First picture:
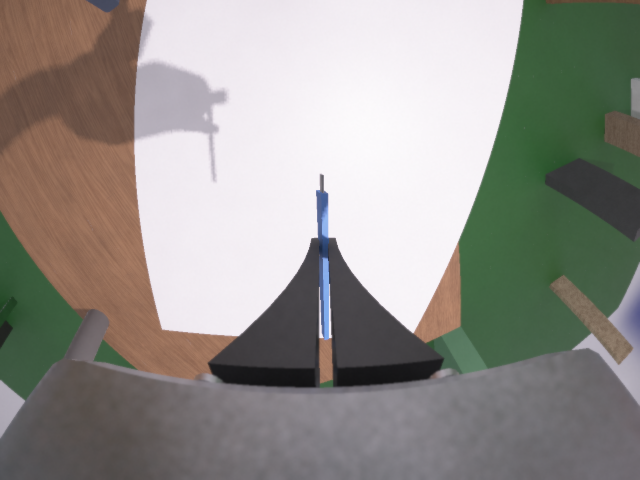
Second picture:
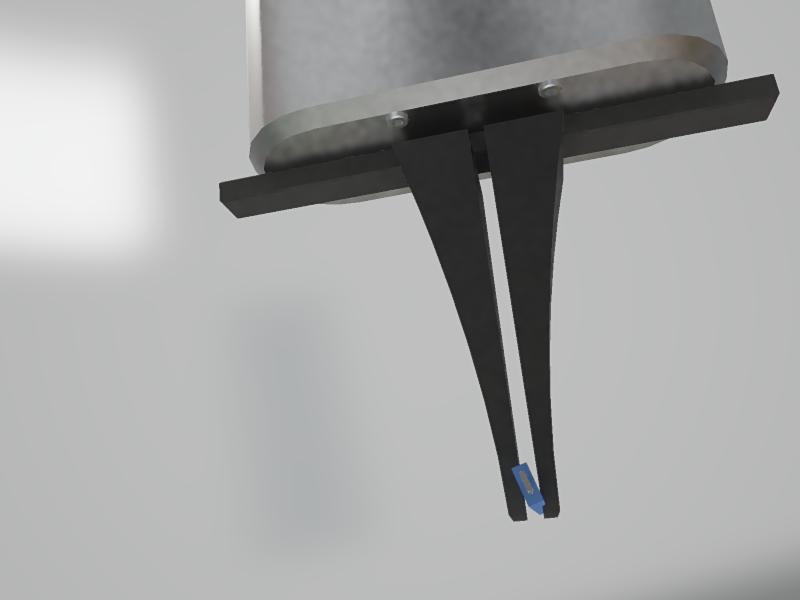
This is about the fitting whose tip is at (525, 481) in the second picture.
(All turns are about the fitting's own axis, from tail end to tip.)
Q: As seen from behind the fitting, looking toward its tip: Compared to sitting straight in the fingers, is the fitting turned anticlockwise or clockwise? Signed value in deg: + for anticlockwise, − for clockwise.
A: -17

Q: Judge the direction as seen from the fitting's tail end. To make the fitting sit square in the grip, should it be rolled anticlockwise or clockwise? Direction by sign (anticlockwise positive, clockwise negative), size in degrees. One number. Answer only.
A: 17

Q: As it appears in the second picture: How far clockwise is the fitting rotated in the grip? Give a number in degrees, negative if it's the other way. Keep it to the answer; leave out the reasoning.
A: -17
